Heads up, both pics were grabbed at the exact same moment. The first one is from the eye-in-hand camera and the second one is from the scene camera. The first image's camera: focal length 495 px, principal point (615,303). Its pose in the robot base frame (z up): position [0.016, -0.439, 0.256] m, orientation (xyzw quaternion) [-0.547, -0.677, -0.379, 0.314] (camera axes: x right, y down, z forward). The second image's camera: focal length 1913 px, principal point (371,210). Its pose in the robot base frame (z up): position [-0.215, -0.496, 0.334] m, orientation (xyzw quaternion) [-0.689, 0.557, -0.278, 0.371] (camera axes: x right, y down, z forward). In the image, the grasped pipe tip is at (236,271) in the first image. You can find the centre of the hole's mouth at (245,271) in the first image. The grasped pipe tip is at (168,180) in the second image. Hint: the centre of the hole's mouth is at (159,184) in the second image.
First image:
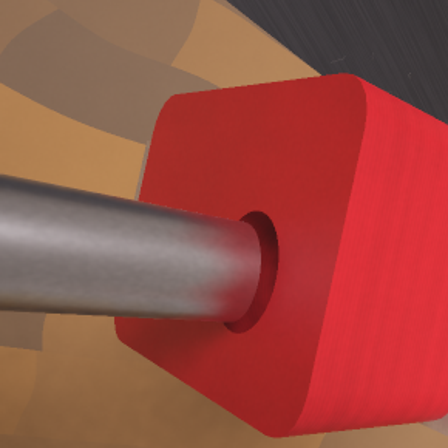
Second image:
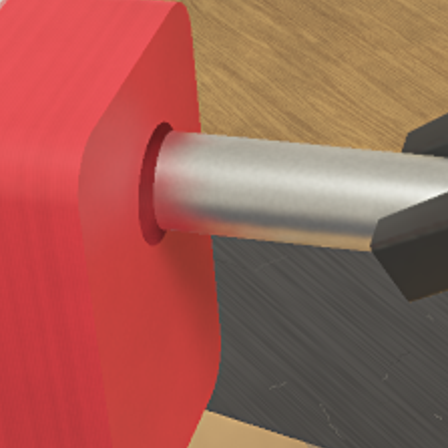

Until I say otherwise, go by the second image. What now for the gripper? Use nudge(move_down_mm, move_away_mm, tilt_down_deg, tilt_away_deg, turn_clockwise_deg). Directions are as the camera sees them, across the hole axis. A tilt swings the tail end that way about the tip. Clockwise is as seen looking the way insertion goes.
nudge(0.8, 0.2, 0, -2, 0)
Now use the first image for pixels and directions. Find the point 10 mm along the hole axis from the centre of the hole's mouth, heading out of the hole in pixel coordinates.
(165,259)
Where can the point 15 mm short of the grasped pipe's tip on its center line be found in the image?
(101,255)
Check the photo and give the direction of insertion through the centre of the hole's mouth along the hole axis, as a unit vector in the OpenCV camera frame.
[0.50, 0.11, 0.86]
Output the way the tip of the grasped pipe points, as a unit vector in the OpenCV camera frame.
[0.52, 0.09, 0.85]
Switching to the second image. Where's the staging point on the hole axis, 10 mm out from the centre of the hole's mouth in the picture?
(219,190)
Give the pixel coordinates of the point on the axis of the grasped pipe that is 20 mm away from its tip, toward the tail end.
(290,192)
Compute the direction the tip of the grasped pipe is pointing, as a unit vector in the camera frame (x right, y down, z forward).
[-0.98, -0.10, 0.17]
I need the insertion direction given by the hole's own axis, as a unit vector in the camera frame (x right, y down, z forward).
[-0.97, -0.11, 0.20]
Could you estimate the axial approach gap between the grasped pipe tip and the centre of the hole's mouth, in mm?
2 mm
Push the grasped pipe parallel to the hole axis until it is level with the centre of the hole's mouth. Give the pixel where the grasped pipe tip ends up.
(159,179)
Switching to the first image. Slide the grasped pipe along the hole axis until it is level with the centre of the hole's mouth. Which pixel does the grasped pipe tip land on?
(247,273)
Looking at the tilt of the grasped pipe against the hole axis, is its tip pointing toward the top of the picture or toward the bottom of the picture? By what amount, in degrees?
up, 1°
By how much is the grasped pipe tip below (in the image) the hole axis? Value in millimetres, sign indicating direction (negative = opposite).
0
